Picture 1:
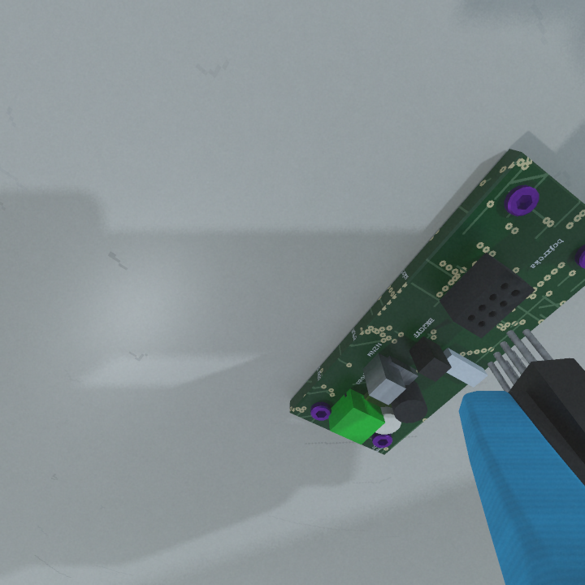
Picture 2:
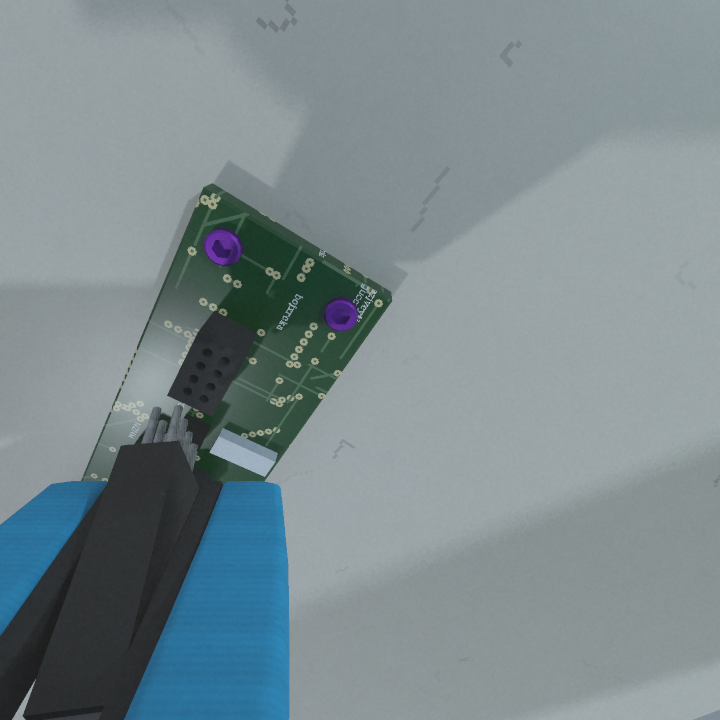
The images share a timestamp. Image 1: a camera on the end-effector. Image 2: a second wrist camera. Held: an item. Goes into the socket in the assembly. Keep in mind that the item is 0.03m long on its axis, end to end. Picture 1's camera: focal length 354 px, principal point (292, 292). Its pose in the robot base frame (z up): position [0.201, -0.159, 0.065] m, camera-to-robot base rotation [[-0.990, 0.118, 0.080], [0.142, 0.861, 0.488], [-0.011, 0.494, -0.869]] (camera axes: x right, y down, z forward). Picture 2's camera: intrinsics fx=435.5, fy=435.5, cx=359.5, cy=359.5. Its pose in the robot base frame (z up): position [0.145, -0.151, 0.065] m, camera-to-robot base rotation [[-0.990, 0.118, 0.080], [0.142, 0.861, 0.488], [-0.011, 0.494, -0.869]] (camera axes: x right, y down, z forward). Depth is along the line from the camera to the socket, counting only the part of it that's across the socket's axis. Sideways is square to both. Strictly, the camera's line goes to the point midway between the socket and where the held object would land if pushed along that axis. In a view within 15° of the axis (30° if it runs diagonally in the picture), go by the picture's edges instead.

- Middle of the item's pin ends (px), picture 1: (507, 348)
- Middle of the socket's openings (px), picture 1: (493, 306)
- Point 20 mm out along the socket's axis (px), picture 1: (569, 389)
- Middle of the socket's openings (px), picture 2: (205, 376)
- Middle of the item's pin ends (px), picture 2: (176, 428)
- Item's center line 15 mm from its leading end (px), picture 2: (147, 542)
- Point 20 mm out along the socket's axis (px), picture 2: (143, 479)
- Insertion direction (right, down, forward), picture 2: [0.01, -0.49, 0.87]
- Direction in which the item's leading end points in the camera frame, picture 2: [-0.11, -0.66, 0.74]
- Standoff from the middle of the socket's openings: 9 mm
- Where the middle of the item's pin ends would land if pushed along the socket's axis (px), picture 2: (199, 390)
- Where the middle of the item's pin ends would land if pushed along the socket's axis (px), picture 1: (482, 317)
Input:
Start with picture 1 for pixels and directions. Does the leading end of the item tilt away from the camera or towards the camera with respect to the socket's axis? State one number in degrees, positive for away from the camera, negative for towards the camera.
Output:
-14
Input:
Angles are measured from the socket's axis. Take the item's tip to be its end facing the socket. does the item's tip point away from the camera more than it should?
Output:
no
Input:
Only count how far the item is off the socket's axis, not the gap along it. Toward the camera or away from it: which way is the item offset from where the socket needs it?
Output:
Away
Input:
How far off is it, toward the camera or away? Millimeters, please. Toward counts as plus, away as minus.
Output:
-1 mm
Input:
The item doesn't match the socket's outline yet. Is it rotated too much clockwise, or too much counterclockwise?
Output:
It's rotated too much counterclockwise.
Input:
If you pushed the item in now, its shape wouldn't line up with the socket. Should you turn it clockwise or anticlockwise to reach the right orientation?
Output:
Turn it clockwise.
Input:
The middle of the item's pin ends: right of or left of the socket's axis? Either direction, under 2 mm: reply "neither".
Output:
Left
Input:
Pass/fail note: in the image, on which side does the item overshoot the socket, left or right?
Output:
Left
